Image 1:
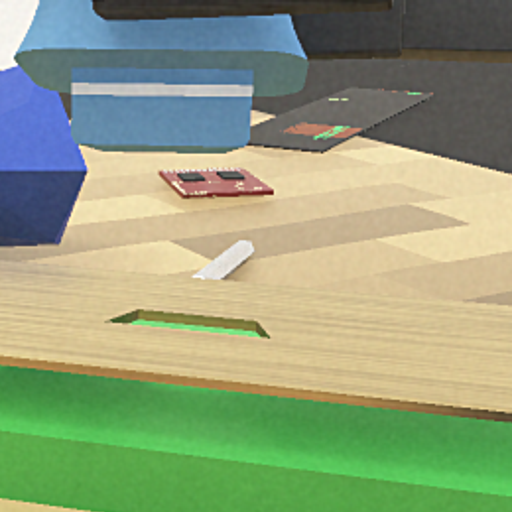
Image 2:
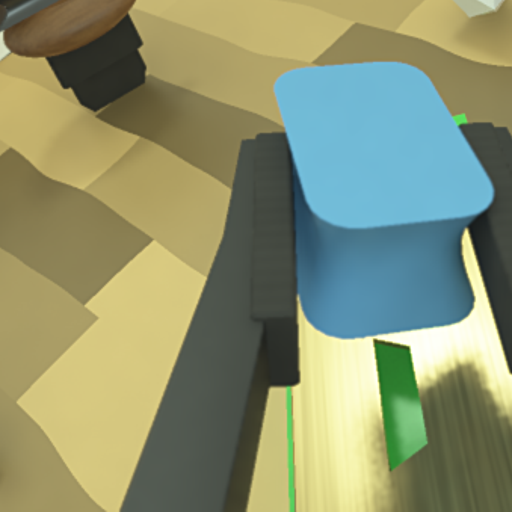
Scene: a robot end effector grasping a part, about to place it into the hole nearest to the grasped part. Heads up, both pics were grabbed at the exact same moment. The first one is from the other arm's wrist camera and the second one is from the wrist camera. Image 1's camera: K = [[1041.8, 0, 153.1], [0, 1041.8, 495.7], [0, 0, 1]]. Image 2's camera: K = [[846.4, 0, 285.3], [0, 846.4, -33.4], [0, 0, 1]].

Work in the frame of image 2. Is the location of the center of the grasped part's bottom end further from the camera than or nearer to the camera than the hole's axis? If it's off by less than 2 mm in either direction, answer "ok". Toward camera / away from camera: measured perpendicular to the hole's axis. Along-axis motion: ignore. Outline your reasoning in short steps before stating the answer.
Image 2: lower end at [362, 280], hole at [399, 395]
Image 1: lower end at [161, 149], hole at [191, 322]
Let g be the gap along the axis, d the offset away from image 2's camera, and s the offset to the right in image 2
s ≈ 1.7 mm
In image 2 it looks 19.2 mm out along the axis: 0.56 g + 0.83 d - 0.01 s = 19.2
In image 1 it looks 25.6 mm out along the axis: 0.94 g + 0.33 s = 25.6
Solving: g = 26.6 mm, d = 5.2 mm
Answer: Further
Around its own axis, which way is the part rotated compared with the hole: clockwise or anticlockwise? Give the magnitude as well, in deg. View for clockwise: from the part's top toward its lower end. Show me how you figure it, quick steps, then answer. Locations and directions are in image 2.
Across its lower end, its midline runs from [344, 283] to [379, 278]
Matched to the hole, that would run from [343, 280] to [380, 280]
So it's rolled about 9° anticlockwise
Answer: 9° anticlockwise
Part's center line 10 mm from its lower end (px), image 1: [163, 79]
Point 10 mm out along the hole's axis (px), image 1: [193, 261]
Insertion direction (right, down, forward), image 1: [-0.01, 0.88, 0.48]
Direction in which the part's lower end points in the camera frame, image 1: [-0.03, 0.99, 0.16]
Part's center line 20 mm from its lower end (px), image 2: [369, 193]
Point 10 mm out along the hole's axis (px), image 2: [386, 364]
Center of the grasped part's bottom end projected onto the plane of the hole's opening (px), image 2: [397, 369]
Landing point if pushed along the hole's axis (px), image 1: [159, 318]
